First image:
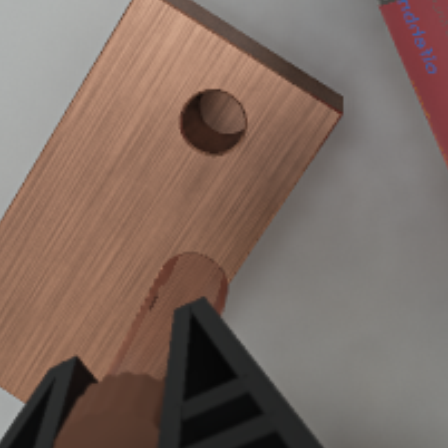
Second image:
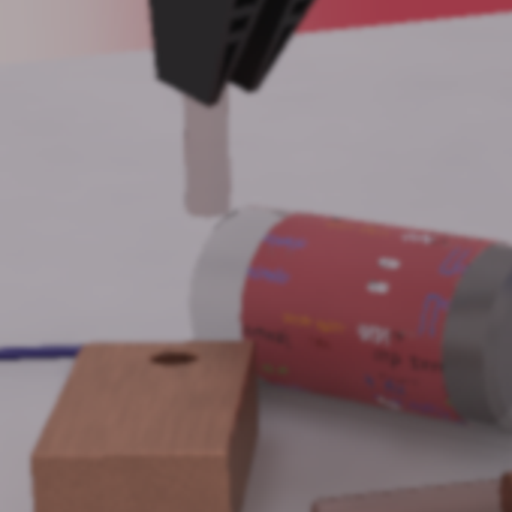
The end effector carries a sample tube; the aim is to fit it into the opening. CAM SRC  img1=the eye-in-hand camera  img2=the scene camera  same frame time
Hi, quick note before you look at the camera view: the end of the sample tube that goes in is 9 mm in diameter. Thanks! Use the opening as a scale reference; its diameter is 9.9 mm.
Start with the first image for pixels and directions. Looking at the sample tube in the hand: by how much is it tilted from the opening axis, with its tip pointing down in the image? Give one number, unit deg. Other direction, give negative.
-1

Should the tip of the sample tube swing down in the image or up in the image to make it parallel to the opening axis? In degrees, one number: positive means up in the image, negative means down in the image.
-1

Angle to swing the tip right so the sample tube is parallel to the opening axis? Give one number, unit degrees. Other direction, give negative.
+1

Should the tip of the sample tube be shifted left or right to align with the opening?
left

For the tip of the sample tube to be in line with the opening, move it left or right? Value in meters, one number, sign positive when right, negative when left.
-0.0021

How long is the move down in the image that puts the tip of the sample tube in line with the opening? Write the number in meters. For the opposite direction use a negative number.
-0.0150
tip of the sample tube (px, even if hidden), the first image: [193, 284]
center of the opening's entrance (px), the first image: [213, 122]
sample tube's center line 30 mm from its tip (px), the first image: [149, 394]
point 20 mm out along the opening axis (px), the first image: [193, 145]
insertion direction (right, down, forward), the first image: [0.17, -0.16, 0.97]
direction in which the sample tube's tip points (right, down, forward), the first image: [0.15, -0.19, 0.97]
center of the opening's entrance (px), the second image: [174, 357]
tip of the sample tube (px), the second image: [208, 212]
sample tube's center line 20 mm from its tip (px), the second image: [206, 113]
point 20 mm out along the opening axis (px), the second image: [169, 264]
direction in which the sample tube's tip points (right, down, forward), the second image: [0.02, 0.95, 0.31]
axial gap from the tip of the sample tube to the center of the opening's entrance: 0.0338 m
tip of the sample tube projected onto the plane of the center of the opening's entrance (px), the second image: [215, 374]
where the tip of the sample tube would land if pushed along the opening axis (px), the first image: [225, 217]

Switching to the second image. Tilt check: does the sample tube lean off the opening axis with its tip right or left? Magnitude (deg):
left, 1°

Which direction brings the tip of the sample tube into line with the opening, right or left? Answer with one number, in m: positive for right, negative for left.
-0.0083
